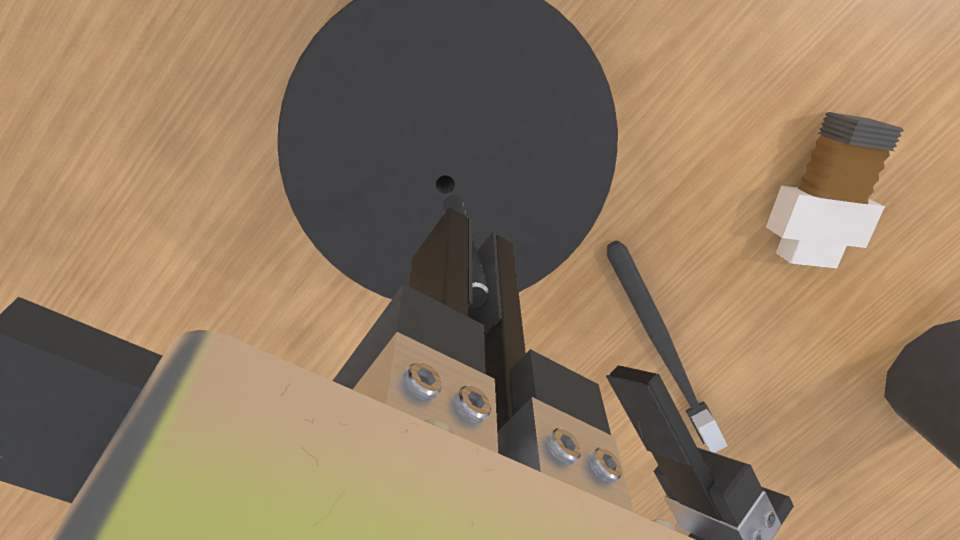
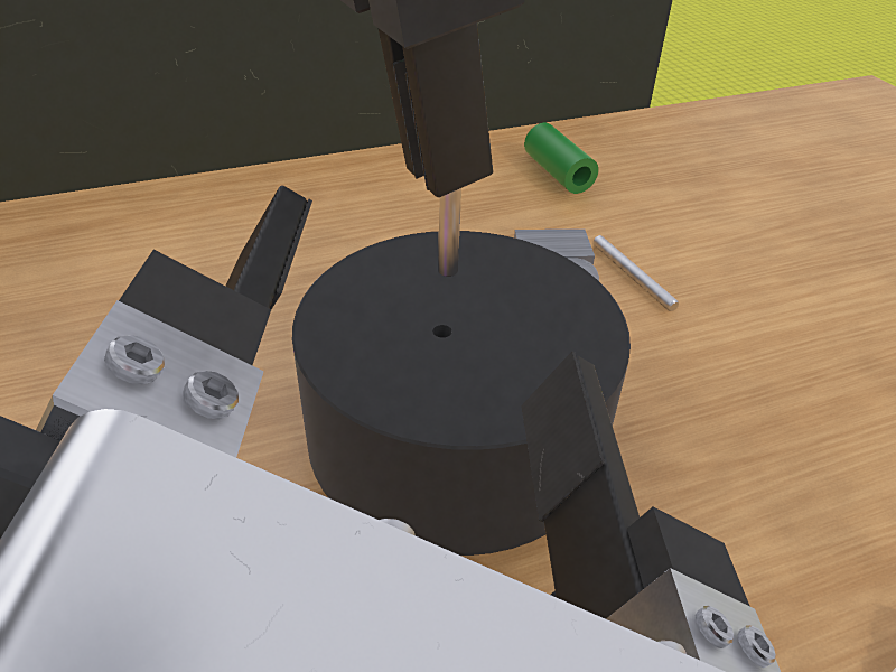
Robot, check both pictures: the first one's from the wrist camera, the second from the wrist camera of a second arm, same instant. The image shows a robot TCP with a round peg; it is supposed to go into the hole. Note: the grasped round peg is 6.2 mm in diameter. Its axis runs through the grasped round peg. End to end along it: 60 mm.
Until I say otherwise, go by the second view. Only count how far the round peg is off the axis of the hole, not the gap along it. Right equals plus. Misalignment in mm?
1.1 mm
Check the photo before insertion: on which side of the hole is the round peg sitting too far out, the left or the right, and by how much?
The right, 1.1 mm
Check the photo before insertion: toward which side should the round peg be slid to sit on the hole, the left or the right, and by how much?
The left, 1.1 mm
